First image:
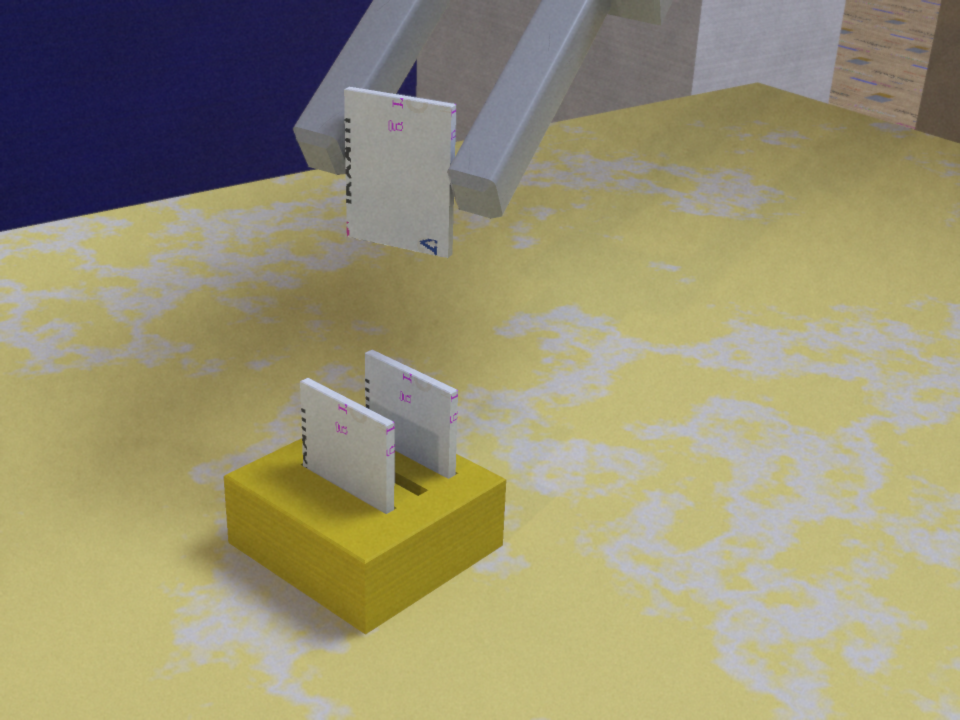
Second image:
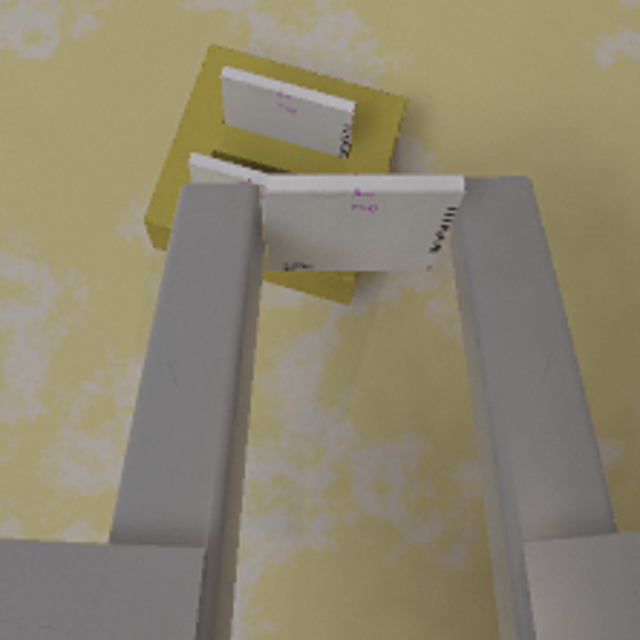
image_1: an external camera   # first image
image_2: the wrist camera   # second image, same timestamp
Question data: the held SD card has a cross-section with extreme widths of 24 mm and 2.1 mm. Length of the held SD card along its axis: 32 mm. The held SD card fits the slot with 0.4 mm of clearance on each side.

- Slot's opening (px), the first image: [379, 468]
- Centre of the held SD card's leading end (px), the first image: [398, 246]
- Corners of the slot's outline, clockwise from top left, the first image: [332, 448], [342, 443], [428, 490], [418, 496]
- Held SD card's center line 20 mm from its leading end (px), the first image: [399, 154]
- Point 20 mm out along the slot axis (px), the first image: [378, 381]
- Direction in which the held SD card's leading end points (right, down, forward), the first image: [-0.03, 0.88, 0.47]
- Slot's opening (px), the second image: [273, 174]
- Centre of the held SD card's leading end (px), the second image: [348, 264]
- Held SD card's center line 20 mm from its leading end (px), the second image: [358, 217]
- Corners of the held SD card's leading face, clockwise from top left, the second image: [266, 257], [429, 256], [430, 270], [266, 271]
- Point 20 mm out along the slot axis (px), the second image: [273, 129]
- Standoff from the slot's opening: 35.7 mm
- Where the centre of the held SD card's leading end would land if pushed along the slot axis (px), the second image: [335, 324]
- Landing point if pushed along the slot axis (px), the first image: [398, 394]
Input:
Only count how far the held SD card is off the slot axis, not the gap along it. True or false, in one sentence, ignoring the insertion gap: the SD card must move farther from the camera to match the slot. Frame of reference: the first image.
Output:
False, it must not move farther from the camera.
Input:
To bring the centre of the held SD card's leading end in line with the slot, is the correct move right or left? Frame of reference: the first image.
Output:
Left
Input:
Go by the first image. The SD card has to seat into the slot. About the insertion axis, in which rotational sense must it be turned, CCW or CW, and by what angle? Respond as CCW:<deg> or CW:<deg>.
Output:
CW:17
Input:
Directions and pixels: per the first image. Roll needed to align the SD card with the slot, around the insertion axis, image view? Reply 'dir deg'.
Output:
cw 17
